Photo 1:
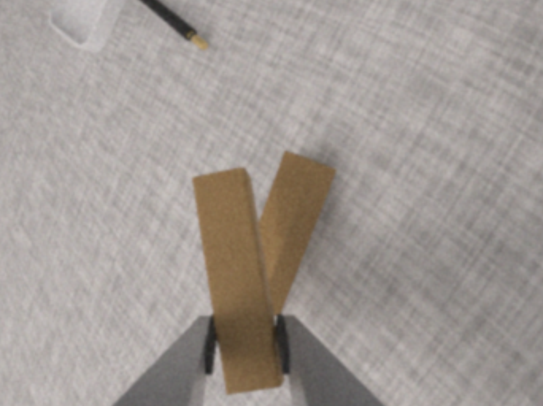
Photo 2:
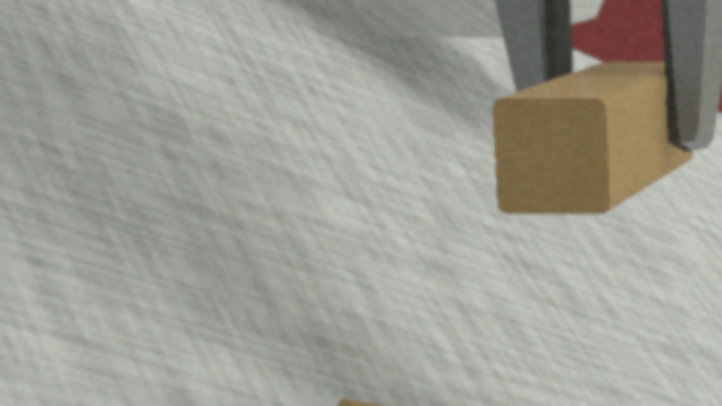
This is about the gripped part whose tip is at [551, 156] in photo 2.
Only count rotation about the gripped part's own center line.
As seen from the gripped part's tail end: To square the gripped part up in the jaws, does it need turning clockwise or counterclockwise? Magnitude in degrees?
Clockwise, 8°

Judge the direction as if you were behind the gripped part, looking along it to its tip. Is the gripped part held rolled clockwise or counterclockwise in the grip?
Counterclockwise

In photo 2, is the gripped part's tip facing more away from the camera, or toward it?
Toward
